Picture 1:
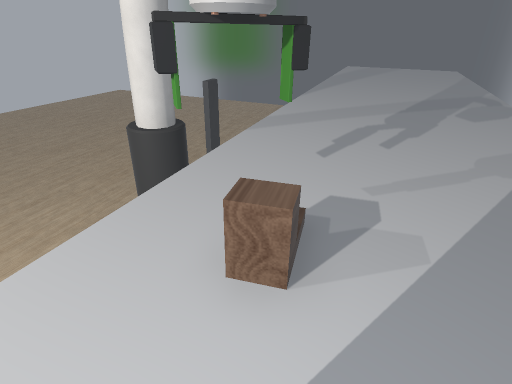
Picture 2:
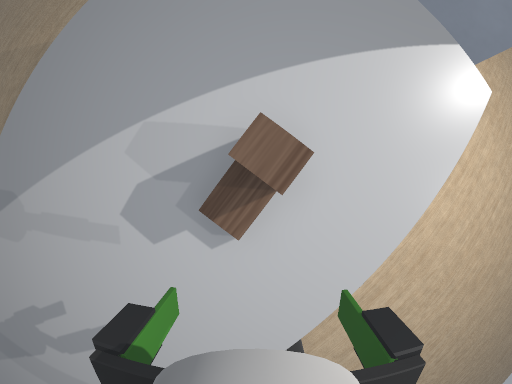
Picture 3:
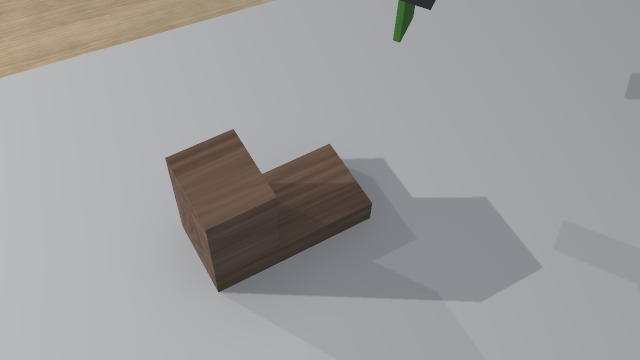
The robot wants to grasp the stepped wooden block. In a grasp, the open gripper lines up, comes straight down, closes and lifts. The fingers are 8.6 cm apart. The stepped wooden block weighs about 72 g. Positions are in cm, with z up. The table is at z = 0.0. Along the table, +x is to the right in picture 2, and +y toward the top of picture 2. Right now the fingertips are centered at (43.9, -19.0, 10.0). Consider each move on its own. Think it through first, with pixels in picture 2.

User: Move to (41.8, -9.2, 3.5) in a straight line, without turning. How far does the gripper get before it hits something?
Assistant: Path of the gripper's tip: (258, 306) to (231, 132)
Height above the table: 10.0 cm to 3.5 cm
After 8.1 cm, a finger hits the stepped wooden block at (306, 163).
Answer: About 8.1 cm

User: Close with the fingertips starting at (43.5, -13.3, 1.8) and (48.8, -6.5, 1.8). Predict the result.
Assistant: Open fingertips: (255, 187) and (318, 106)
Their height above the table: 1.8 cm
Way in: clear.
The fingers overlap it by 4.3 cm from their tips.
Width at the pads: 3.3 cm
Once gripped, the pads press on it head-on.
Weight: about 72 g
Center of mass: (260, 169), 1.4 cm horizontally from the middle of where it's gripped
The pads can hold that.
Answer: It's held firmly, and lifts cleanly.

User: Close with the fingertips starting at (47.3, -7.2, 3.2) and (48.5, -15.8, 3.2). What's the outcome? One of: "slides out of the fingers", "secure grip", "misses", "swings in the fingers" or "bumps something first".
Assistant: Open fingertips: (303, 109) and (319, 220)
Their height above the table: 3.2 cm
Way in: clear.
The fingers overlap it by 2.9 cm from their tips.
They meet a corner or a slope.
That's too steep for friction to hold.
Answer: slides out of the fingers

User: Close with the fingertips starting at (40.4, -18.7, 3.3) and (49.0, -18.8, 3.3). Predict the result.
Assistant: Open fingertips: (215, 257) and (324, 257)
Their height above the table: 3.3 cm
Way in: clear.
Between the pads: nothing. They close 4.3 cm to the side of it.
Answer: The fingers miss it, and close on air.

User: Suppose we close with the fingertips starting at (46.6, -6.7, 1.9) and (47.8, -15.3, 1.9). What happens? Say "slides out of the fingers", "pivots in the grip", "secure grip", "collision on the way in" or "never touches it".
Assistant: Open fingertips: (293, 107) and (308, 211)
Their height above the table: 1.9 cm
Way in: clear.
The fingers overlap it by 4.2 cm from their tips.
They meet a corner or a slope.
That's too steep for friction to hold.
Answer: slides out of the fingers

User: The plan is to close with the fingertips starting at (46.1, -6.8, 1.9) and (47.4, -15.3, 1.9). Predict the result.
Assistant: Open fingertips: (287, 108) and (303, 212)
Their height above the table: 1.9 cm
Way in: clear.
The fingers overlap it by 4.1 cm from their tips.
They meet a corner or a slope.
That's too steep for friction to hold.
Answer: It slips out as the fingers close.

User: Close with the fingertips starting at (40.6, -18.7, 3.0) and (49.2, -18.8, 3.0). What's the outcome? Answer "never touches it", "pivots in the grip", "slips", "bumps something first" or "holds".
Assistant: Open fingertips: (217, 256) and (325, 257)
Their height above the table: 3.0 cm
Way in: clear.
Between the pads: nothing. They close 4.4 cm to the side of it.
Answer: never touches it
